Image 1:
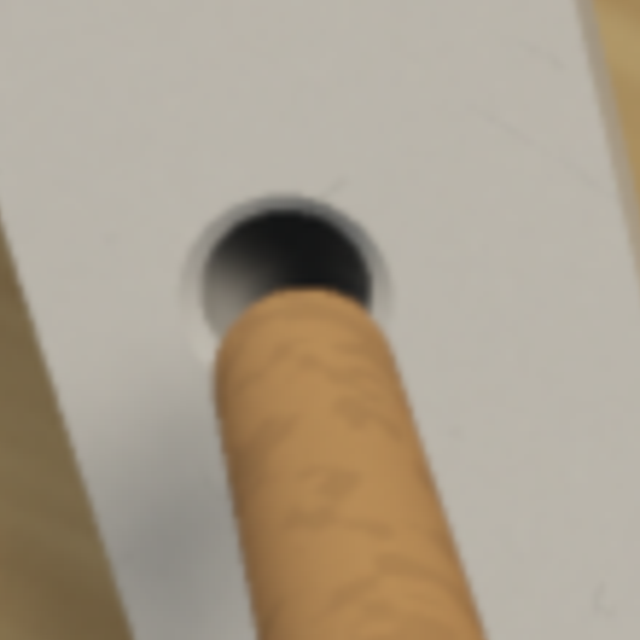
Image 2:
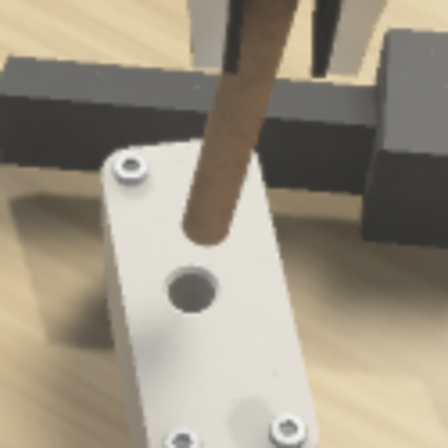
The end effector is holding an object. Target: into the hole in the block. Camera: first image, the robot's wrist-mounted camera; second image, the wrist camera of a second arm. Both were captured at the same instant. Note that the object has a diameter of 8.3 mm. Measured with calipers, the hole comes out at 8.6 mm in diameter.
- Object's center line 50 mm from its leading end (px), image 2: (262, 24)
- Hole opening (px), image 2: (191, 290)
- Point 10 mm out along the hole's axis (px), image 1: (276, 368)
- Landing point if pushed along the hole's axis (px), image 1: (318, 262)
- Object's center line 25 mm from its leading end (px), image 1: (357, 591)
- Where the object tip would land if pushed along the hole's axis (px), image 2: (201, 282)
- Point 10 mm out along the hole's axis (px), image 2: (193, 258)
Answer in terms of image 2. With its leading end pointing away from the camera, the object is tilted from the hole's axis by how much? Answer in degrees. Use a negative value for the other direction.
-1
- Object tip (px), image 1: (304, 380)
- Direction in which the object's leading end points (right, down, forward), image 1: [-0.13, -0.47, 0.87]
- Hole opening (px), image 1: (285, 300)
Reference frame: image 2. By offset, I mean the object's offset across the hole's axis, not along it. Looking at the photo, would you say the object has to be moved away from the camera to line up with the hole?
No
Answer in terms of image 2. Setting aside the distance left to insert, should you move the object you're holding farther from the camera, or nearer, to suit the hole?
Nearer
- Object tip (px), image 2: (205, 226)
